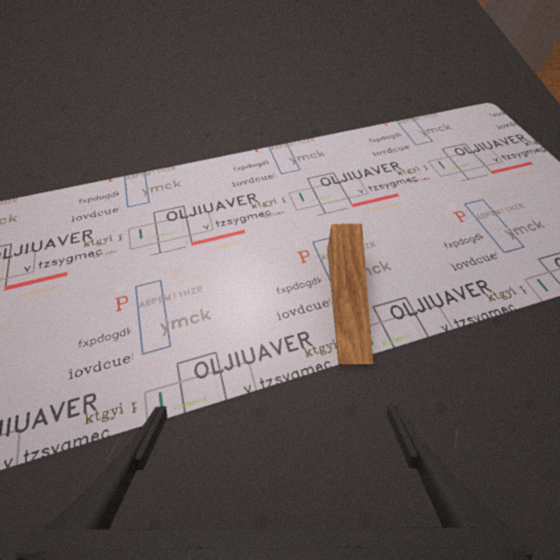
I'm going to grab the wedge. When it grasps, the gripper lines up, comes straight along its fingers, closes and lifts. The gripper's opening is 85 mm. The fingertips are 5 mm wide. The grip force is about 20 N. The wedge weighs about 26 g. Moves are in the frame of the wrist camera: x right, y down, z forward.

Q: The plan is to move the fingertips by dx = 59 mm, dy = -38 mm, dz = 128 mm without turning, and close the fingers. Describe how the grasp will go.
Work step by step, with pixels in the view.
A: Open fingertips: (300, 297) and (413, 296)
Their height above the table: 8 mm
Way in: clear.
The fingers overlap it by 13 mm from their tips.
Width at the pads: 23 mm
Once gripped, the pads press on it head-on.
Weight: about 26 g
Center of mass: (347, 278)
The pads can hold that.
Answer: It's held firmly, and lifts cleanly.
